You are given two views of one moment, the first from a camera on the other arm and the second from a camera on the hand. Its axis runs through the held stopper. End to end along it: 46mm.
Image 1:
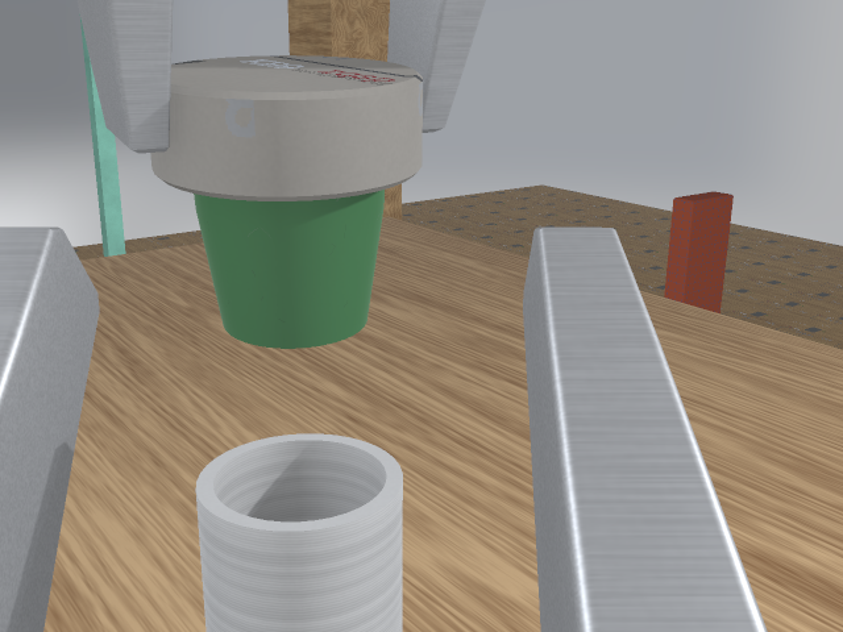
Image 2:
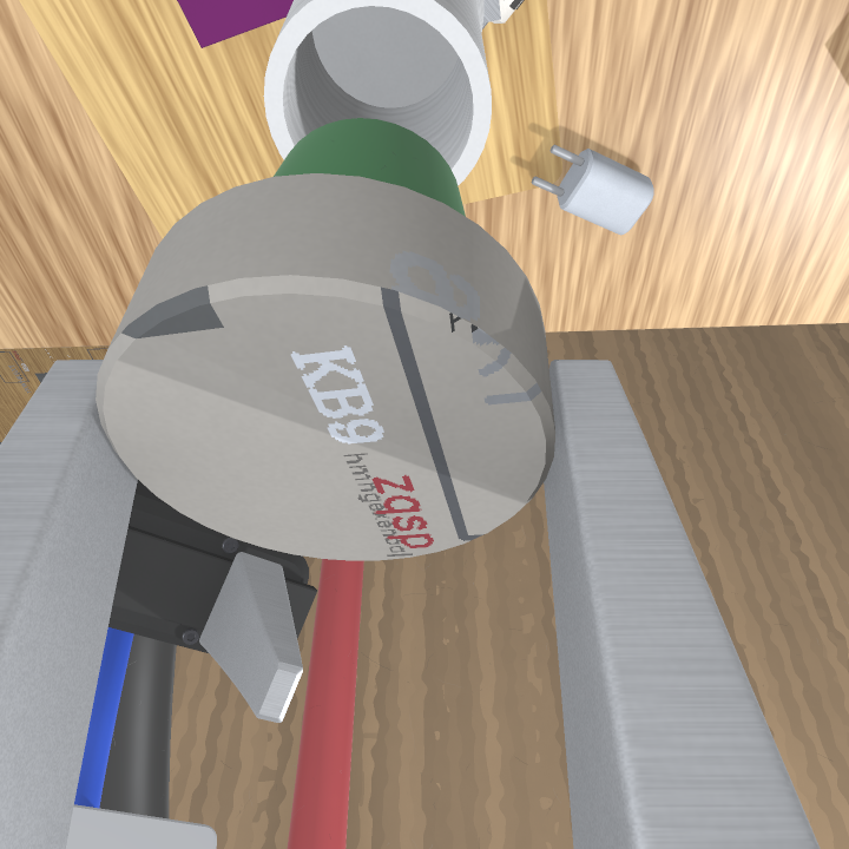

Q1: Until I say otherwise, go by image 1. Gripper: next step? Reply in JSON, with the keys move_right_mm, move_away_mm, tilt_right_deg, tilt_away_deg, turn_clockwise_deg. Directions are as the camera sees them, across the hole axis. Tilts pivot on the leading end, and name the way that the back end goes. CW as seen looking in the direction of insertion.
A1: {"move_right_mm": -0.1, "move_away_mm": -0.2, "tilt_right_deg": 0, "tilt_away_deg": 5, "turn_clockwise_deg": 0}
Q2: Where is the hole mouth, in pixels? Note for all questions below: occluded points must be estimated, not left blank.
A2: [300, 477]
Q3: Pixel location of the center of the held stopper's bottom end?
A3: [296, 319]
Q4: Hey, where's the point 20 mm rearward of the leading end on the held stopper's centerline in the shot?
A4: [291, 216]
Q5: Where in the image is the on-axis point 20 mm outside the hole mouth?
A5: [297, 384]
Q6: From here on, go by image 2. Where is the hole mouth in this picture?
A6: [378, 113]
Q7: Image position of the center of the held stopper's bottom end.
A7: [369, 208]
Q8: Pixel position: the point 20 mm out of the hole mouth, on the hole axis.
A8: [372, 166]
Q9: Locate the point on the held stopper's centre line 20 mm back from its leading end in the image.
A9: [355, 298]
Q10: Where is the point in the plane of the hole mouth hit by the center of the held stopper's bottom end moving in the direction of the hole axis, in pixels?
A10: [379, 113]
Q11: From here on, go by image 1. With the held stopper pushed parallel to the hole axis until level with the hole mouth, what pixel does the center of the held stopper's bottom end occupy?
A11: [301, 477]
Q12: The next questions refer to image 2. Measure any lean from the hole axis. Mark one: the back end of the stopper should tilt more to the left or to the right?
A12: right
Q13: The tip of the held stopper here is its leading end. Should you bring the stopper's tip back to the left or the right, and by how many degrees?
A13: The left, 2°
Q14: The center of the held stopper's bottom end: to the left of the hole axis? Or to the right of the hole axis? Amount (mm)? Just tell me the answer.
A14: 0 mm
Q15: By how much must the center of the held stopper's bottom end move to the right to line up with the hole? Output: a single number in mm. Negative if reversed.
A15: 0
